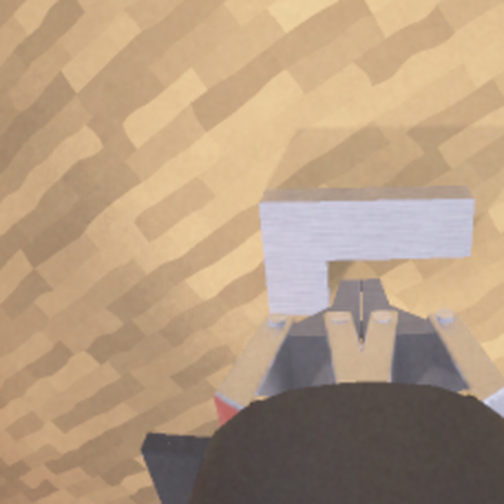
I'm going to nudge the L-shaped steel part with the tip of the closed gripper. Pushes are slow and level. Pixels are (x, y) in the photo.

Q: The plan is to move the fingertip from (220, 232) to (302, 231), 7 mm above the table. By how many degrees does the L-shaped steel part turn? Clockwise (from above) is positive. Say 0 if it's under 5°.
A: 0
